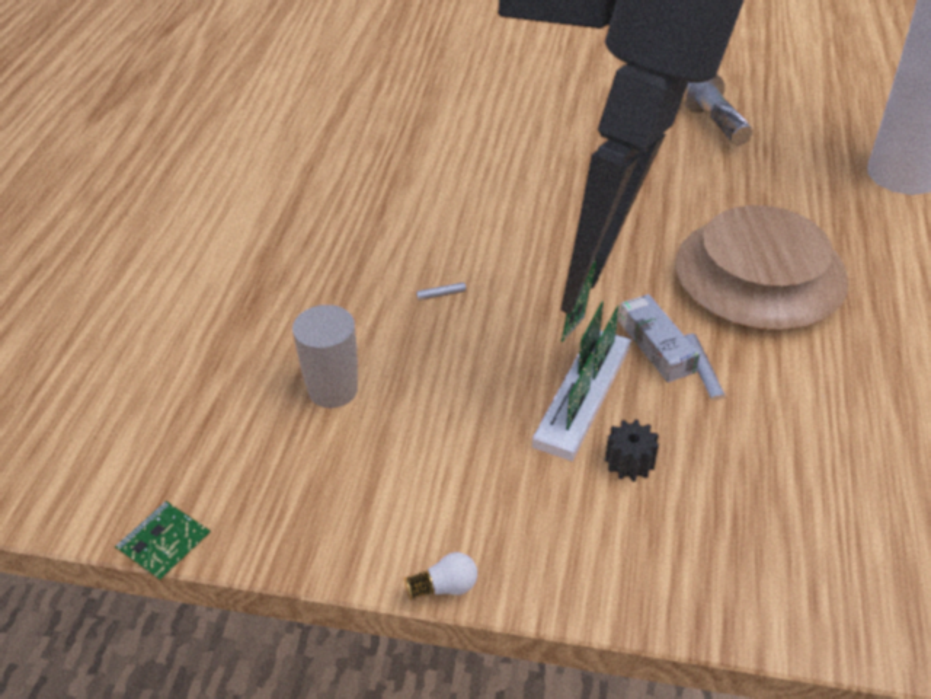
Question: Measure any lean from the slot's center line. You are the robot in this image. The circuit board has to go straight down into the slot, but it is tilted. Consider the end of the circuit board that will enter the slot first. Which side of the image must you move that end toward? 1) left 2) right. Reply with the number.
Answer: 2

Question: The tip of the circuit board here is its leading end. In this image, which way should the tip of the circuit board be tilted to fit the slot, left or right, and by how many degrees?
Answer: Right, 6 degrees

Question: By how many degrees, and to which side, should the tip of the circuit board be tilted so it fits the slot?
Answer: 6° to the right

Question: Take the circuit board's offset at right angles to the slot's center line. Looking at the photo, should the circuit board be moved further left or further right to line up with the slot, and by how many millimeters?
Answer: Further left, 2.6 mm

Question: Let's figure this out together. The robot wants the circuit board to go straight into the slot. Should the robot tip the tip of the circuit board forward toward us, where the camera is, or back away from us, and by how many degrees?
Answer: Back away from us, 18 degrees.
